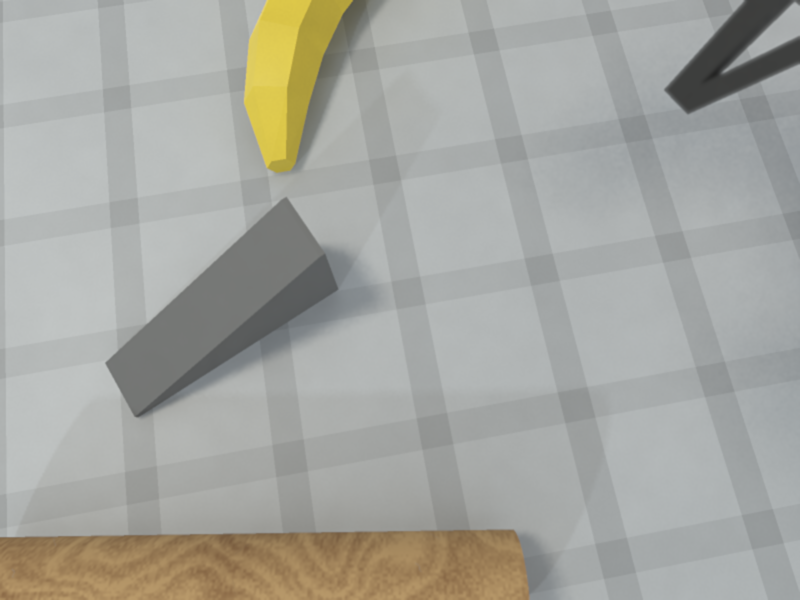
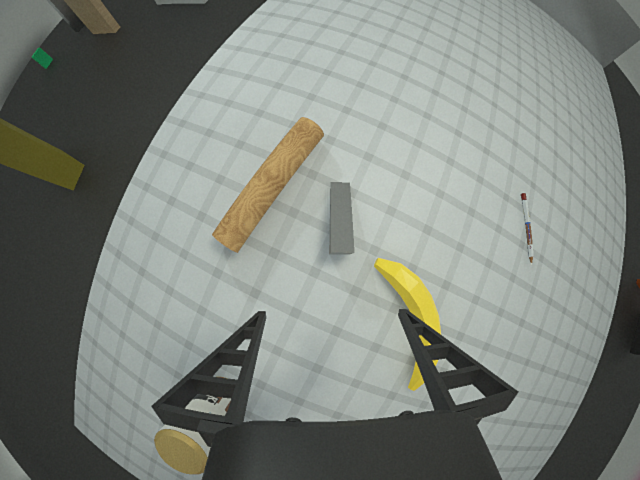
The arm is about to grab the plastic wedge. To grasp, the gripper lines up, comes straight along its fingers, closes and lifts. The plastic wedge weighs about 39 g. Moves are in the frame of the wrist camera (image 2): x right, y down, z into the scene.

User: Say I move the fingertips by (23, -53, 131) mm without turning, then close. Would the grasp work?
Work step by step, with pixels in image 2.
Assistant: Open fingertips: (311, 232) and (384, 232)
Their height above the table: 18 mm
Way in: clear.
The fingers overlap it by 22 mm from their tips.
Width at the pads: 23 mm
Once gripped, the pads press on it head-on.
Weight: about 39 g
Center of mass: (340, 226)
The pads can hold that.
Answer: Yes
